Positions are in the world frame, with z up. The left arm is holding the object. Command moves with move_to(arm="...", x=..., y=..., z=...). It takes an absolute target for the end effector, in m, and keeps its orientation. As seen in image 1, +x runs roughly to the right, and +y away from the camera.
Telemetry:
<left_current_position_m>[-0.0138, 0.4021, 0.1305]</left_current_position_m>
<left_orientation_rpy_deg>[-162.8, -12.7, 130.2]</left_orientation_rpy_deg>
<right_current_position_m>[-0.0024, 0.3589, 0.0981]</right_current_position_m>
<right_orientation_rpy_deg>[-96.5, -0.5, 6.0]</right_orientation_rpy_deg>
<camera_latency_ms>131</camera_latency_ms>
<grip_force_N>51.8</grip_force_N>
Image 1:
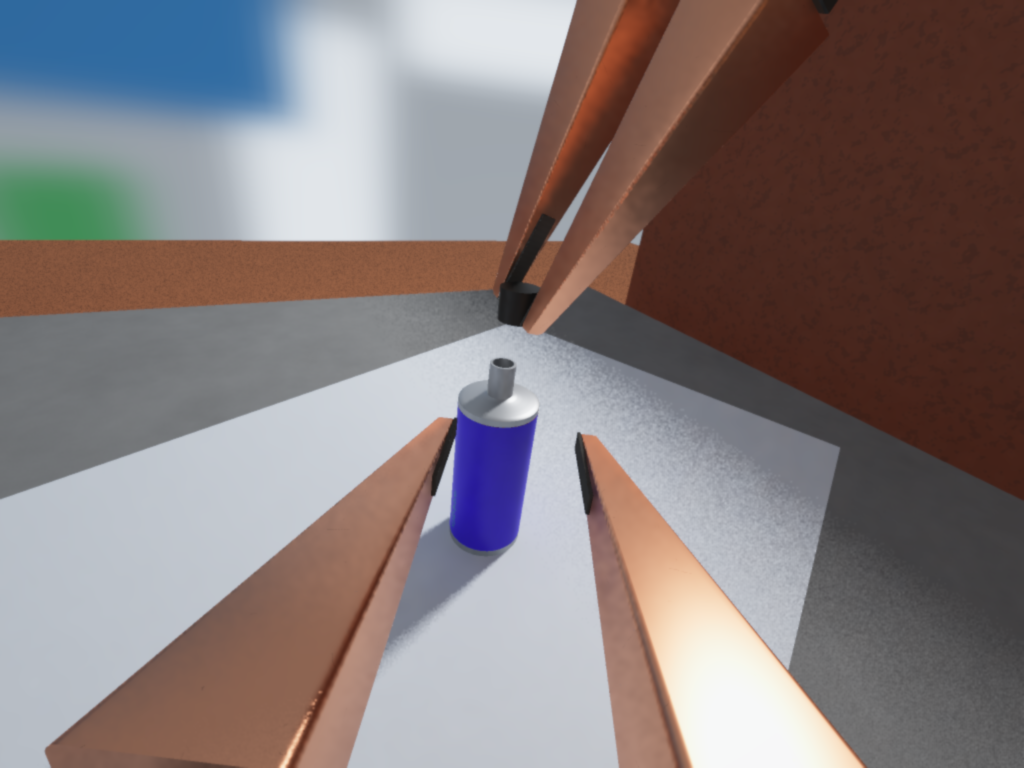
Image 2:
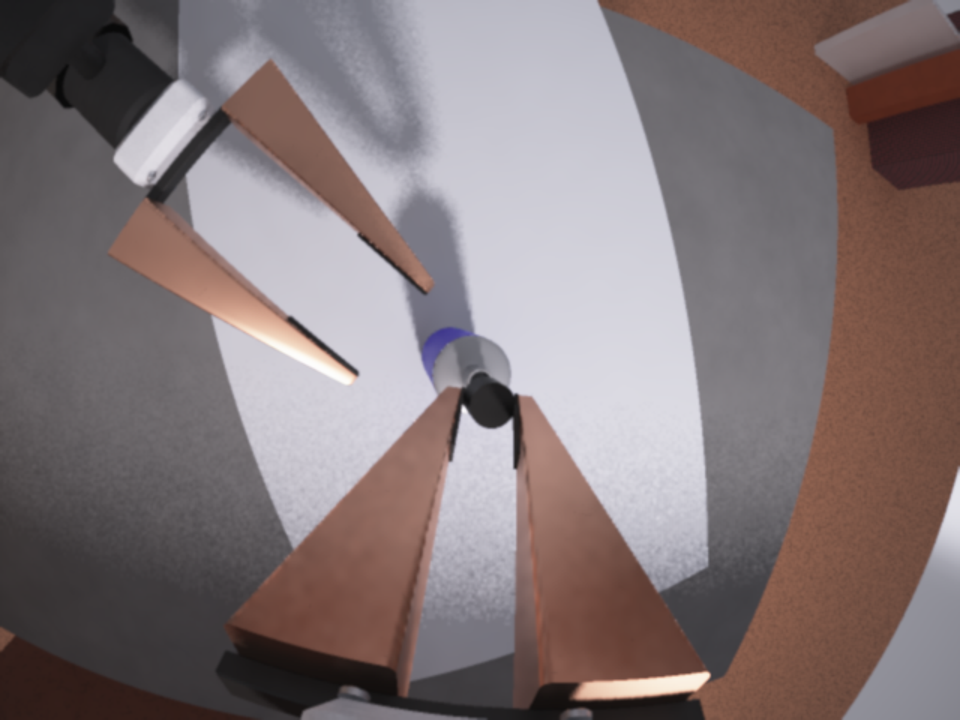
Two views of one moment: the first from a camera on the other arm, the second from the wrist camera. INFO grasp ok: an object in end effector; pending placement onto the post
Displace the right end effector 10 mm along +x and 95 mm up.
move_to(arm="right", x=0.0076, y=0.3589, z=0.1931)
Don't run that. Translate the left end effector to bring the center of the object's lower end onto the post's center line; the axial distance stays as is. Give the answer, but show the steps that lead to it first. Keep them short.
Now at [-0.0138, 0.4021, 0.1305]
Move by [-0.0039, 0.0003, 0.0000]
x: -0.0138 - 0.0039 = -0.0177
y: 0.4021 + 0.0003 = 0.4024
z: 0.1305 + 0.0000 = 0.1305
Answer: move_to(arm="left", x=-0.0177, y=0.4024, z=0.1305)
